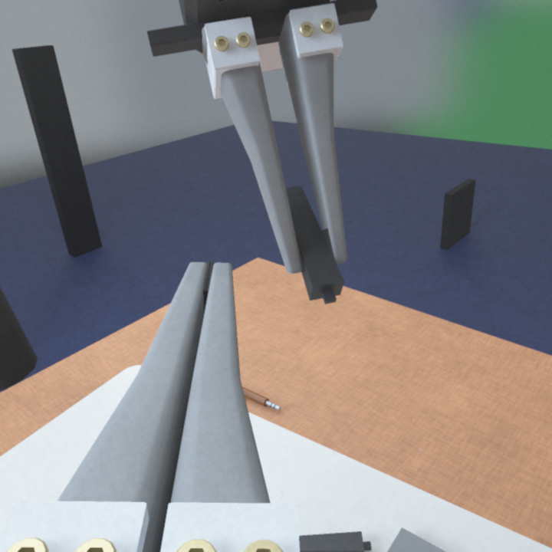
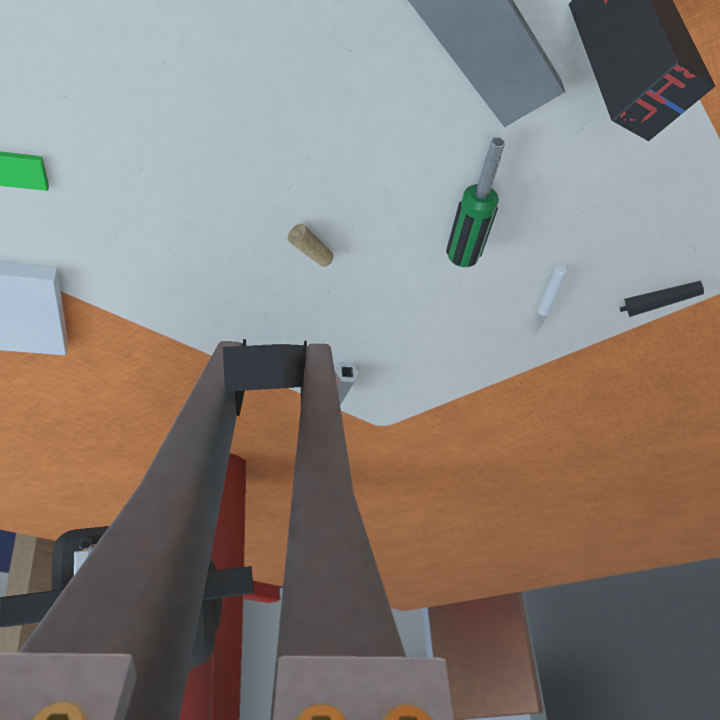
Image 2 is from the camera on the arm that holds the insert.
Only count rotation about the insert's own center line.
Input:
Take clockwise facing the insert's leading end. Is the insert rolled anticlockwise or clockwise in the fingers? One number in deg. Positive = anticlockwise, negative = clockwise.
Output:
-4.6

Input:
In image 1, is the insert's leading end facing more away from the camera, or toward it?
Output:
Toward

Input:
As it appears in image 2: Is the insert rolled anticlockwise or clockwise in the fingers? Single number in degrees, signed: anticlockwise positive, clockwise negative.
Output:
4.6

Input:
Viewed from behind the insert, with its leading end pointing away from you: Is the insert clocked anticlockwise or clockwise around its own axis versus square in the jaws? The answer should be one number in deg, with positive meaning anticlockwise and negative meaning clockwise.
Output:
4.6

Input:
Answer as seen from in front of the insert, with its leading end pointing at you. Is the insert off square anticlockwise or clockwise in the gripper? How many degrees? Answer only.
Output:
4.6° clockwise
